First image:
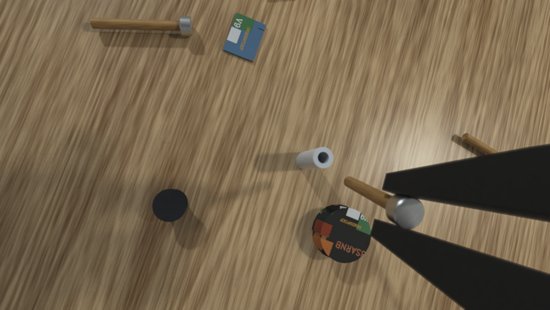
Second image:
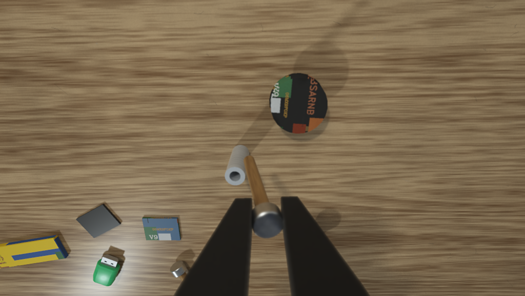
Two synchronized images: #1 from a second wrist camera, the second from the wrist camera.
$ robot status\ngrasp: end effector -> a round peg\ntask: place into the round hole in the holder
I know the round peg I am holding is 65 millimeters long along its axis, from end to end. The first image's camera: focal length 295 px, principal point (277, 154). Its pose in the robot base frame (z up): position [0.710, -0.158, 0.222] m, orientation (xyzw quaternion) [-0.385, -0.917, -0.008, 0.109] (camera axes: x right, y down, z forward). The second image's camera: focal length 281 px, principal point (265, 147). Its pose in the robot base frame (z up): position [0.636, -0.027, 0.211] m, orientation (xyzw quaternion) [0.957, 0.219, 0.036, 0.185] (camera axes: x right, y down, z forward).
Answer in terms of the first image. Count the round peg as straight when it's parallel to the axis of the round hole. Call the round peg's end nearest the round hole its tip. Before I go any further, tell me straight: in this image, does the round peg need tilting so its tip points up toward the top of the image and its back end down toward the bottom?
No

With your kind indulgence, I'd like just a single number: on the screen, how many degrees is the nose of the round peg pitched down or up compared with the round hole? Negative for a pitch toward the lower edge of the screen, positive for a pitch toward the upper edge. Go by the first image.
+10°
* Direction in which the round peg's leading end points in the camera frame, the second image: [-0.18, -0.37, 0.91]
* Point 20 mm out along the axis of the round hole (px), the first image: (335, 155)
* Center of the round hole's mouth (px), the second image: (234, 176)
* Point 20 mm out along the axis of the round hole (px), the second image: (231, 191)
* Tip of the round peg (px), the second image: (249, 160)

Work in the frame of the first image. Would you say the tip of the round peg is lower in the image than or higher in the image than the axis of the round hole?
Lower
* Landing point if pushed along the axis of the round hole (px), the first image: (341, 181)
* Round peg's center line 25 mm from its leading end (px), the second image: (254, 179)
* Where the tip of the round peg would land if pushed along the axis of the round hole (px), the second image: (250, 153)
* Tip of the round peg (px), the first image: (348, 181)
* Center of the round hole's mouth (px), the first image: (323, 157)
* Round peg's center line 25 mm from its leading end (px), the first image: (366, 190)

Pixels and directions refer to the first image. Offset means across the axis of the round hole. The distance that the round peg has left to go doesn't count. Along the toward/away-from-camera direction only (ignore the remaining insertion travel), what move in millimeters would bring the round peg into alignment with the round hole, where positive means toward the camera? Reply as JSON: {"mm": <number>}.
{"mm": 12}
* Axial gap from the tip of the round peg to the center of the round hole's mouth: 1.1 cm
